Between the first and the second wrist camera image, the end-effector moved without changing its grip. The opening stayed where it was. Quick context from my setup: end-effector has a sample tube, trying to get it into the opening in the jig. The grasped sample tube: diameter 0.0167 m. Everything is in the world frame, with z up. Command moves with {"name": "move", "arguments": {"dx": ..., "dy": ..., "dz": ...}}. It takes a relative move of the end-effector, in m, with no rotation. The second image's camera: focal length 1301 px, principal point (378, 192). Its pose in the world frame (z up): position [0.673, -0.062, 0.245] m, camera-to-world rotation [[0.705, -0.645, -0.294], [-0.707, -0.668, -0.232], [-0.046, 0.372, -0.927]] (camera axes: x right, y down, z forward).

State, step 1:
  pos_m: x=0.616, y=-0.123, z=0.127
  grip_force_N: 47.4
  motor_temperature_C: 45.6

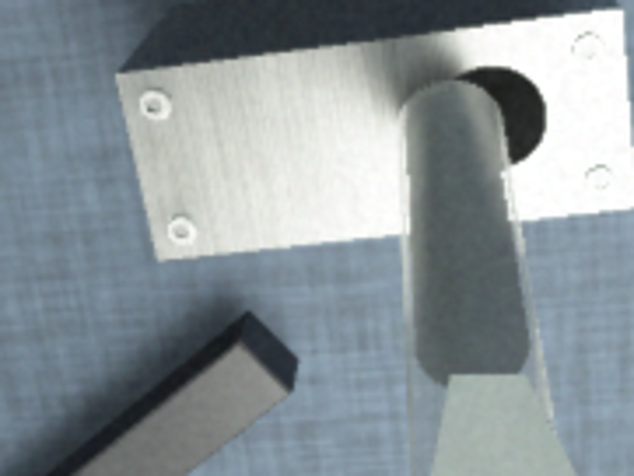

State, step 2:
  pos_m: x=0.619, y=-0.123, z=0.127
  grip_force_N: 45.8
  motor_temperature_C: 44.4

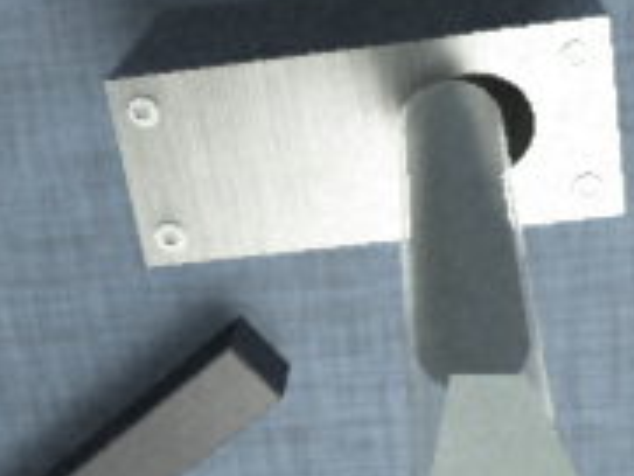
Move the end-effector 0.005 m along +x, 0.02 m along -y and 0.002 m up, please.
{"name": "move", "arguments": {"dx": 0.005, "dy": -0.020, "dz": 0.002}}
